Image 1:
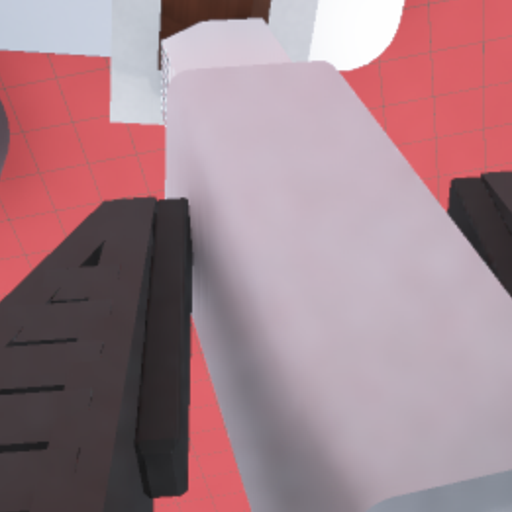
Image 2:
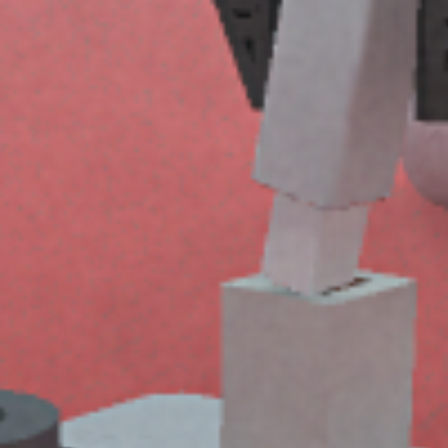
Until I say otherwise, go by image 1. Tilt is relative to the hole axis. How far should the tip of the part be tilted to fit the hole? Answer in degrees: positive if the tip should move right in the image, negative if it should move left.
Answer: +11°

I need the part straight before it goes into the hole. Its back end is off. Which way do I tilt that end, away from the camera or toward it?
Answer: Toward the camera.

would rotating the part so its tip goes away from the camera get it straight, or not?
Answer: yes

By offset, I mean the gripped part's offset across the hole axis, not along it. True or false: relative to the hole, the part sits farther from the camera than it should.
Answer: True

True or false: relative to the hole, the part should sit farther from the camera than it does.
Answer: False

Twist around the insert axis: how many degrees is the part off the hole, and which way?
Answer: 2°, counterclockwise

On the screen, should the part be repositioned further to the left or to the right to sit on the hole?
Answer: It should be repositioned further to the right.
